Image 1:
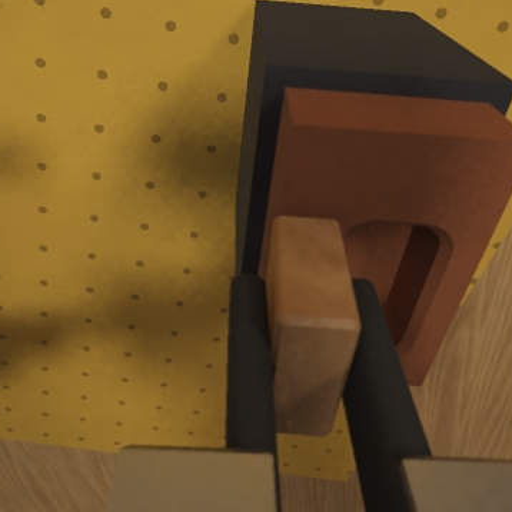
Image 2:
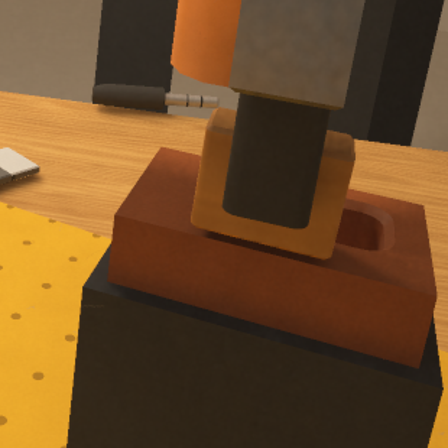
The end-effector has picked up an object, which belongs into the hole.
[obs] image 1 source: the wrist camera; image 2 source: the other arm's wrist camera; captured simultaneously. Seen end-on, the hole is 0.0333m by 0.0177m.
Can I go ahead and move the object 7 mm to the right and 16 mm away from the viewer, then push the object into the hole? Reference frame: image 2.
Not yet. Swing the object's tail end 3 deg away from the viewer, pivoting on its leading end. Turn it 2 deg clockwise, as seen from its tail end. Then make that move, and slide it straight in.
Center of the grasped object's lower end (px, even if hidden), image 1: (297, 273)
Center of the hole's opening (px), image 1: (376, 299)
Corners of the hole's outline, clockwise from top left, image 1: (347, 226), (451, 233), (399, 359), (314, 354)
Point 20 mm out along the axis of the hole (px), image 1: (410, 400)
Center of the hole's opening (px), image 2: (302, 210)
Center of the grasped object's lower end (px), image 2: (260, 230)
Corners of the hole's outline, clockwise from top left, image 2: (230, 175), (385, 210), (386, 251), (215, 209)
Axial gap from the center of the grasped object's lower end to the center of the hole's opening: 2 mm
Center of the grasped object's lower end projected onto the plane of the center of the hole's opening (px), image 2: (259, 238)
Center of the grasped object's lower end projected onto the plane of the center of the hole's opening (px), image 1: (296, 266)

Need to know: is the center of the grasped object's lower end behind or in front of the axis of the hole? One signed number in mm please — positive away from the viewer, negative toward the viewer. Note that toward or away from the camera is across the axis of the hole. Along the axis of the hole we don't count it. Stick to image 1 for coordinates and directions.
-12

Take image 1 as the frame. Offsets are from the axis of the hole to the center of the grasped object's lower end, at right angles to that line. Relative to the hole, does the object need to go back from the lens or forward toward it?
Back from the lens, 12 mm.
